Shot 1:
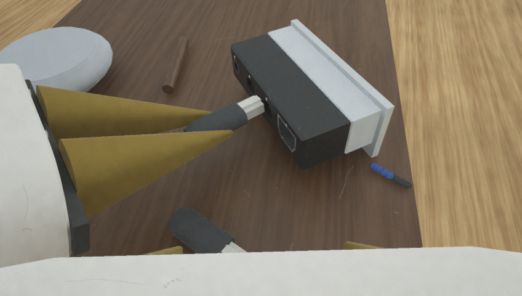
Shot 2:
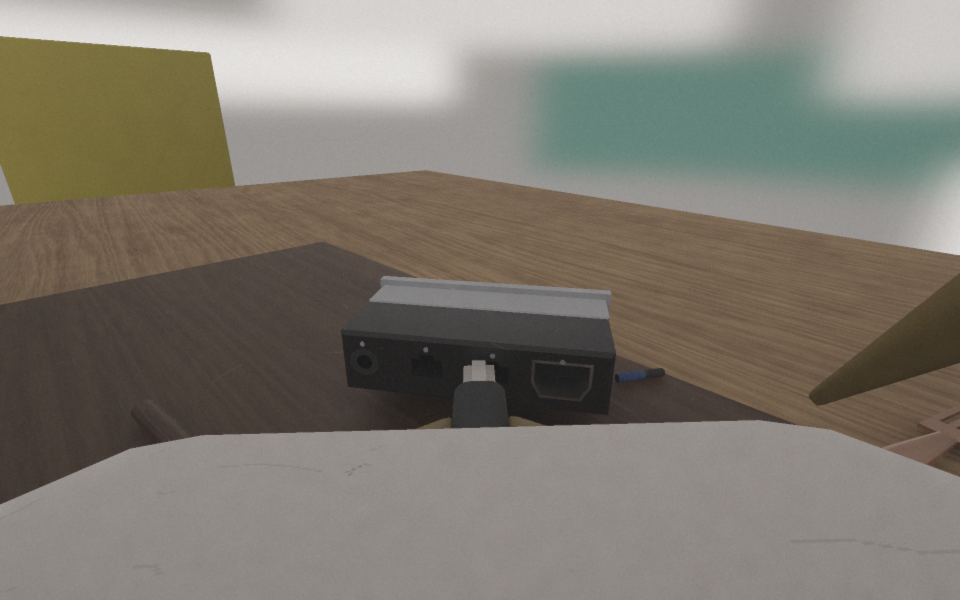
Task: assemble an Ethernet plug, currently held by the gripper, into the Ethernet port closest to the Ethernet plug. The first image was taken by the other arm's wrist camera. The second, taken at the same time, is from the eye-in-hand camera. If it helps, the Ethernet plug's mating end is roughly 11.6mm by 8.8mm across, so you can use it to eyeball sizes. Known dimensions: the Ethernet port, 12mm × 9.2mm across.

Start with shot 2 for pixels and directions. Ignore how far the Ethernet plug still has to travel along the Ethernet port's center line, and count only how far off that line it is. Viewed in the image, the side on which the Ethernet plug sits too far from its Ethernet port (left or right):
Left

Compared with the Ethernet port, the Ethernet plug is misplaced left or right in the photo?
Left

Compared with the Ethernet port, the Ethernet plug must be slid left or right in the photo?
Right

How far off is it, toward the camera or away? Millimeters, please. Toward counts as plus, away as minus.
+1 mm

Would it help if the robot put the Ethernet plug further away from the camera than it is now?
Yes

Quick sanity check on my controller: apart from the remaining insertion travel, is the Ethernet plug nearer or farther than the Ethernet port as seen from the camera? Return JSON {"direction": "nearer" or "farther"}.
{"direction": "nearer"}

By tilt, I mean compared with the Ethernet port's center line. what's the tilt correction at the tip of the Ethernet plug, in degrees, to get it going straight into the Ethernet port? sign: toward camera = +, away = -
+4°

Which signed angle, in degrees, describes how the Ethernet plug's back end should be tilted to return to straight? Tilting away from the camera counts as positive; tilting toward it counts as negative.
+4°

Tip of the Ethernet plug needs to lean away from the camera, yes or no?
No

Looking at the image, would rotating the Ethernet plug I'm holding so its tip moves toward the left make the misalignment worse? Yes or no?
Yes

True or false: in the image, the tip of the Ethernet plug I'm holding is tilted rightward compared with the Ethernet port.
False
